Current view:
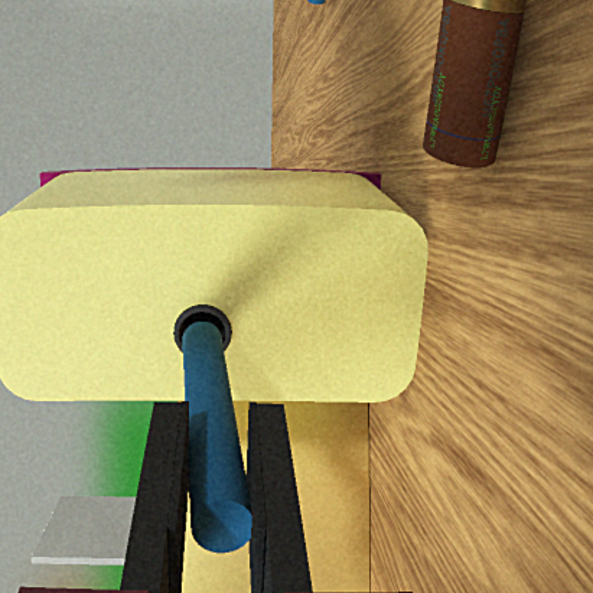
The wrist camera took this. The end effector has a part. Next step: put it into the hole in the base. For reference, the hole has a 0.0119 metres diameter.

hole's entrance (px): (202,334)
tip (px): (202,339)
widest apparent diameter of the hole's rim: 47 px
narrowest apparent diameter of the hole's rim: 43 px
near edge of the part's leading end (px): (203,321)
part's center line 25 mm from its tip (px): (206,379)
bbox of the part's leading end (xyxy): [182, 321, 221, 357]
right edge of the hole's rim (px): (225,336)
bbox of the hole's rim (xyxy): [179, 312, 225, 355]
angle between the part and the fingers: 4°
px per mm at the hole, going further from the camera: 3.7
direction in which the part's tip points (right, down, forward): [-0.08, -0.51, 0.86]
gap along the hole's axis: 6.5 mm
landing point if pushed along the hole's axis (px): (202,331)
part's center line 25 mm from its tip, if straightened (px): (198,379)
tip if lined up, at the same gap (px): (201,343)
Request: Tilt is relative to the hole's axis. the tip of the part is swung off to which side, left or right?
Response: left
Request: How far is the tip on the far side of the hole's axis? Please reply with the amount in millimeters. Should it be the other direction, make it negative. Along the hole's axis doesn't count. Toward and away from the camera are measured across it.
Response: -0.8
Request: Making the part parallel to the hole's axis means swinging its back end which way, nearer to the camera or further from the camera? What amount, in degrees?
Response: 0°
